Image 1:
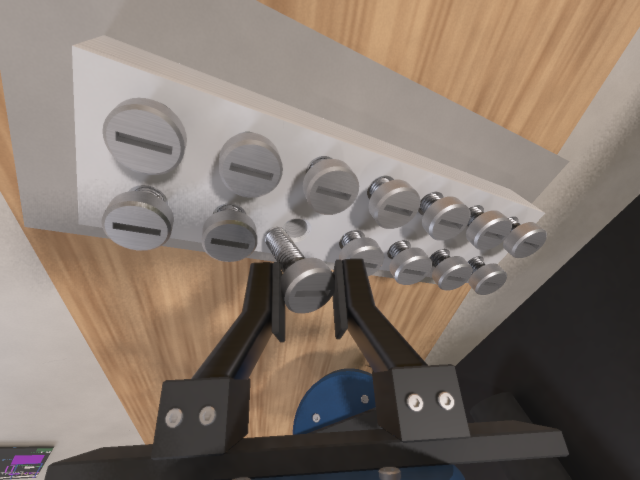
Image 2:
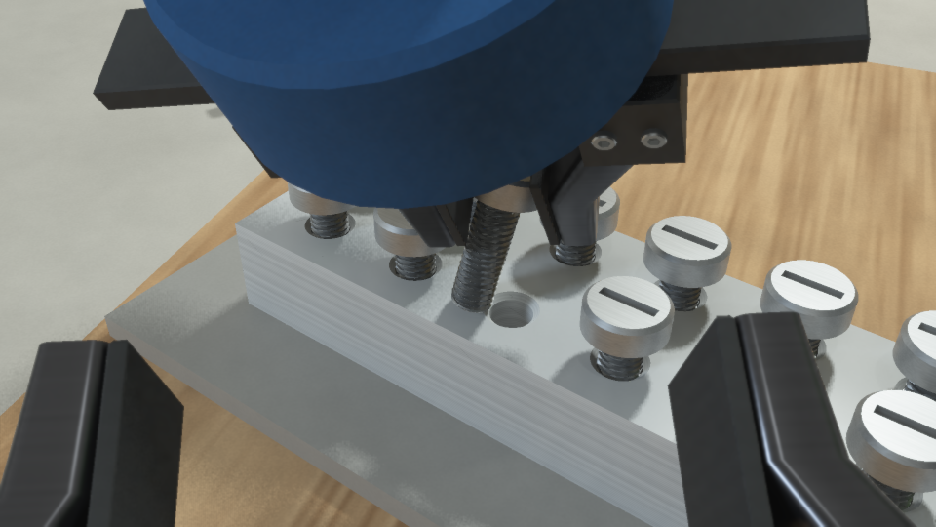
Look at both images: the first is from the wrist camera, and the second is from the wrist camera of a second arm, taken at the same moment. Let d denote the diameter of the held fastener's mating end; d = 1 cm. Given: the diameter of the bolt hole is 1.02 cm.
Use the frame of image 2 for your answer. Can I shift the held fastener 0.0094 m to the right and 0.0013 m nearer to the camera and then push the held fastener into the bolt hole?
Not yet. Swing the held fastener's back end 13° to the left and 3° nearer to the camera, pivoting on its tip. Then make that move, and push it straight in.
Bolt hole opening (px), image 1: [296, 230]
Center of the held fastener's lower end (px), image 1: [275, 236]
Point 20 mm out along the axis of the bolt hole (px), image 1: [306, 261]
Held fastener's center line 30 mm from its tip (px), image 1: [303, 278]
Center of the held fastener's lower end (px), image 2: [471, 300]
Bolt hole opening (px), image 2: [511, 309]
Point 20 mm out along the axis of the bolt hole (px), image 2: [514, 238]
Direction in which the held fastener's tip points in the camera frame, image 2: [-0.23, 0.80, 0.56]
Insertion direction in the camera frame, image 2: [-0.01, 0.80, 0.60]
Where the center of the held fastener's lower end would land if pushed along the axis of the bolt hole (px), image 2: [471, 304]
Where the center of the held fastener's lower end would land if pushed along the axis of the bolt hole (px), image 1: [274, 234]
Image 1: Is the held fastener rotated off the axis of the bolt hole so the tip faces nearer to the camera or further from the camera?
Further
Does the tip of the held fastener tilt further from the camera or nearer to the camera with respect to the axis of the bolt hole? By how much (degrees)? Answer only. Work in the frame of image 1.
Further, 3°
